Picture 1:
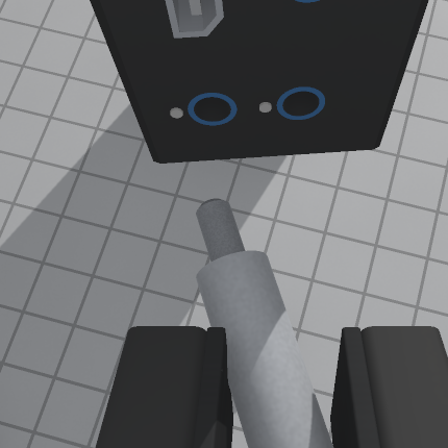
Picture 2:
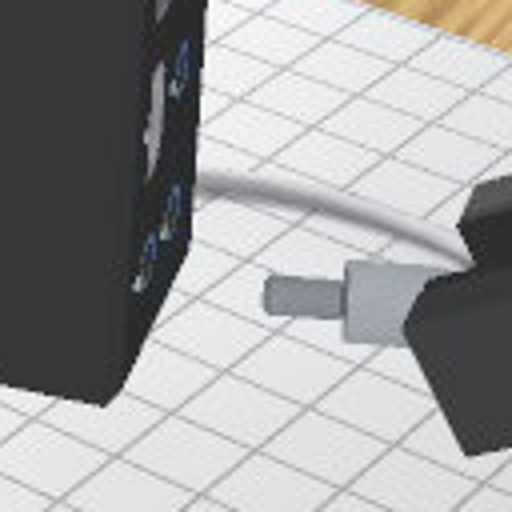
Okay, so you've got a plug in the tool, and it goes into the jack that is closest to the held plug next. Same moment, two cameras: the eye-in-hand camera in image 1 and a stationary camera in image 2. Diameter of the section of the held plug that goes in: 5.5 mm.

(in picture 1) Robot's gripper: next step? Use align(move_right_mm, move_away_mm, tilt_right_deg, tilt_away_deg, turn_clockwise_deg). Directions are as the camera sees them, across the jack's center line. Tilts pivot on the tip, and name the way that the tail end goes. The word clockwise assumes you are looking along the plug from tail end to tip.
align(0.9, -0.8, -14, 1, 0)
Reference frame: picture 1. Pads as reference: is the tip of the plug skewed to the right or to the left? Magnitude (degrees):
Left, 18°
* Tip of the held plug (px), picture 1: (211, 205)
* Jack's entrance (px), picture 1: (212, 109)
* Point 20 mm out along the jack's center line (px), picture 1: (218, 222)
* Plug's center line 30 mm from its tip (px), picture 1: (271, 387)
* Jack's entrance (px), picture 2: (147, 262)
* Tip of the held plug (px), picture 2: (263, 294)
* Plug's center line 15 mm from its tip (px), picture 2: (374, 303)
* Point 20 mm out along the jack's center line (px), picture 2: (290, 291)
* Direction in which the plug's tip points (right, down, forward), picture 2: [-0.99, -0.06, 0.11]
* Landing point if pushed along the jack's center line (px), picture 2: (144, 270)
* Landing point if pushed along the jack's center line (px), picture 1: (206, 112)
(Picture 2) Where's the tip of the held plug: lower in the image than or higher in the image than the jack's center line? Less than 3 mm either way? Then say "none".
none
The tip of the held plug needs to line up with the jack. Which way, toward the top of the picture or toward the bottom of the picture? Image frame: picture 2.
Up
